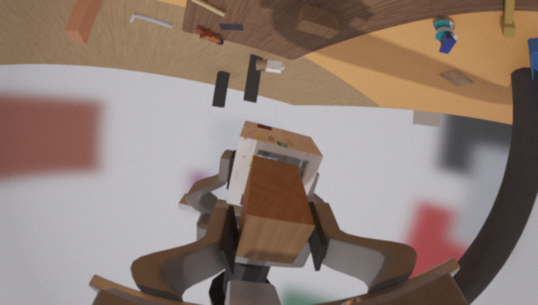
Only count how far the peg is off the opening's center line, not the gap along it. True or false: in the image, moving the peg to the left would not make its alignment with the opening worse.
False

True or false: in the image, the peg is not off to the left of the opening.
False

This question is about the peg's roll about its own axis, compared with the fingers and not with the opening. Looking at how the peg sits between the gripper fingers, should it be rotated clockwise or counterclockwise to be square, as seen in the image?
Counterclockwise

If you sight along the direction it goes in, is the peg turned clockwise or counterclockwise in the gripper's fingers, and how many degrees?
Clockwise, 17 degrees
